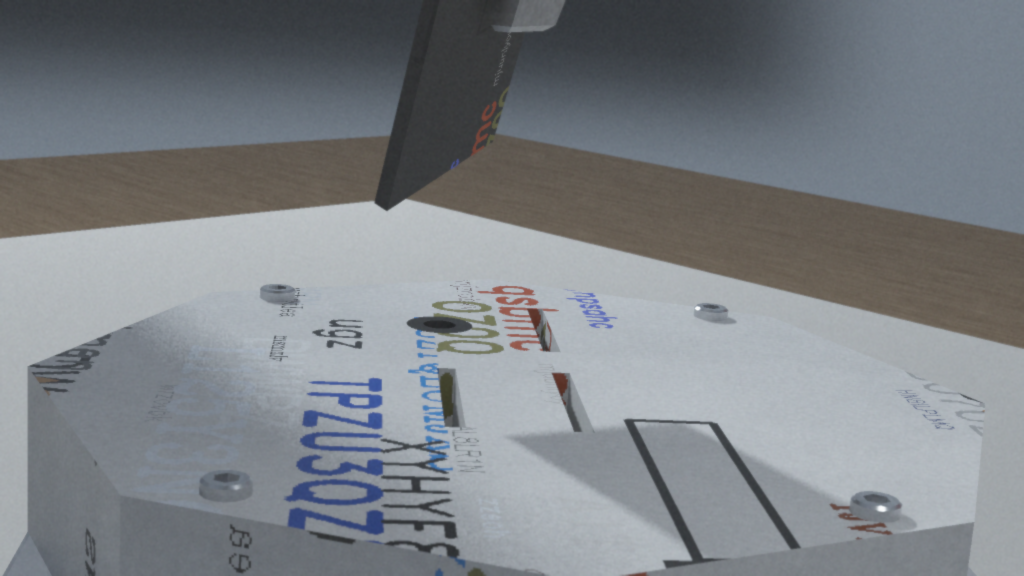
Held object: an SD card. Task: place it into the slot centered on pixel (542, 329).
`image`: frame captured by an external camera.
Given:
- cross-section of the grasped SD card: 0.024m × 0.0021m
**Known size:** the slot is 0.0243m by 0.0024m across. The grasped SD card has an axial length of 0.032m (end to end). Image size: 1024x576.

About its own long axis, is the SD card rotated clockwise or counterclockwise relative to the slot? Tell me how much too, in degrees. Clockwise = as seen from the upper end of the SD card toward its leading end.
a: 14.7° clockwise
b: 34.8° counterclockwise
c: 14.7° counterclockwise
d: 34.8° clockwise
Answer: d

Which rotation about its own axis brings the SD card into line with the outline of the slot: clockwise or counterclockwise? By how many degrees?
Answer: 34.8° counterclockwise

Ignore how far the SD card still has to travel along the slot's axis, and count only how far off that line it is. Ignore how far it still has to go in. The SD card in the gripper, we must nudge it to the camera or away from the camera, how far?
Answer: Away from the camera, 12.1 mm.

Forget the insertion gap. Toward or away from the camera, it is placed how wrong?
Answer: Too much toward the camera

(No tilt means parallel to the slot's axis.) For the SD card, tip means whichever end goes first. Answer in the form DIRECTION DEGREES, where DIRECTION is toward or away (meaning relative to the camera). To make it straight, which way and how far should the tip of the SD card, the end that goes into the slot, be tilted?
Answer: toward 27.3

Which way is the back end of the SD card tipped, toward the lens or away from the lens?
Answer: Toward the lens

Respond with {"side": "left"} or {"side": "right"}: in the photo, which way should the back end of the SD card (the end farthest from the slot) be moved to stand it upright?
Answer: {"side": "left"}

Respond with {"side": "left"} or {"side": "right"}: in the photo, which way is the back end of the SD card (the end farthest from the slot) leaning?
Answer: {"side": "right"}
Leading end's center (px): [435, 172]
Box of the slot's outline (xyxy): [526, 308, 560, 352]
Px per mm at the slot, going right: 7.0
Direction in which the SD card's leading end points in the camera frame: [-0.24, 0.74, 0.63]
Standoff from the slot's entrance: 23.4 mm
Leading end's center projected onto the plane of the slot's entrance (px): [426, 344]
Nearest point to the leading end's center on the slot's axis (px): [554, 166]
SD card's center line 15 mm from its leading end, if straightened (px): [441, 57]
